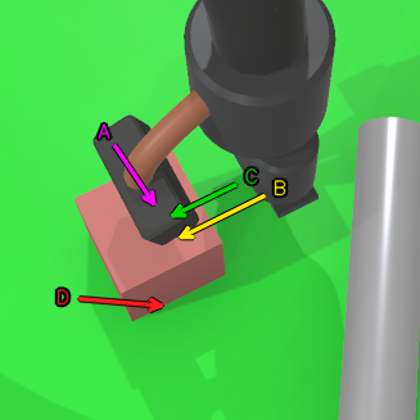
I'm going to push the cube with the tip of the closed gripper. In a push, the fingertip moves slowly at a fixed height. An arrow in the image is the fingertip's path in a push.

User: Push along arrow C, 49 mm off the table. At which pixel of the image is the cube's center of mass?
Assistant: (152, 237)

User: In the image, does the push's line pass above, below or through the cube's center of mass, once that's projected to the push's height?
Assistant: Through it

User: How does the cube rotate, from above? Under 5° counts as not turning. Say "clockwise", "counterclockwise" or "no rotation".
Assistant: no rotation
